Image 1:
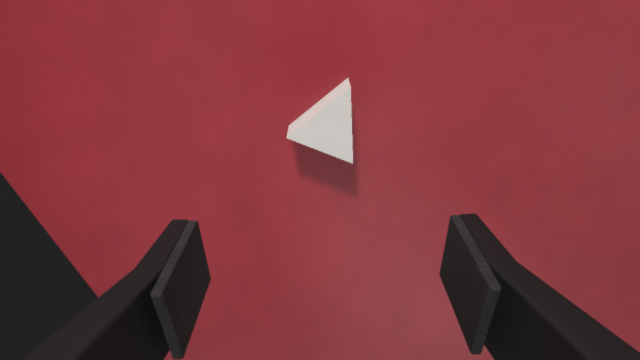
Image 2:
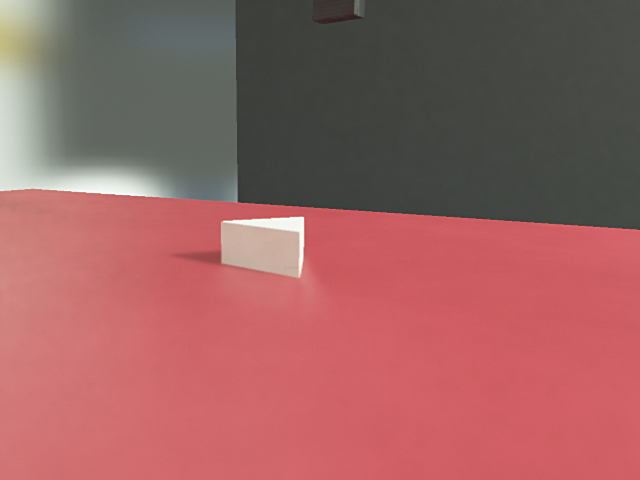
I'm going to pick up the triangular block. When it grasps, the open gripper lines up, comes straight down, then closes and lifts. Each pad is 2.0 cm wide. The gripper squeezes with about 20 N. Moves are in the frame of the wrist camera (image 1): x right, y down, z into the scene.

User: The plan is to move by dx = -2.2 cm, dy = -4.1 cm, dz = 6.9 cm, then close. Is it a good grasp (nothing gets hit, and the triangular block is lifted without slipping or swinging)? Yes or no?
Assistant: No

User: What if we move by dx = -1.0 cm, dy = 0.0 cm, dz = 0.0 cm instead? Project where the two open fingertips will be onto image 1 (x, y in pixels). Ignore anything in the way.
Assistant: (166, 250) and (404, 245)

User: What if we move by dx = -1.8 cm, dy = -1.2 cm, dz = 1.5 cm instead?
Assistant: (161, 201) and (367, 197)
